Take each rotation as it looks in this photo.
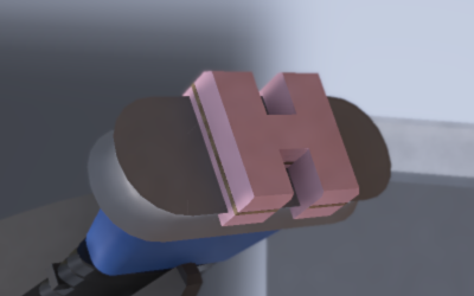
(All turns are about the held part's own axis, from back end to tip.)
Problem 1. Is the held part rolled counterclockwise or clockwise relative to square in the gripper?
clockwise
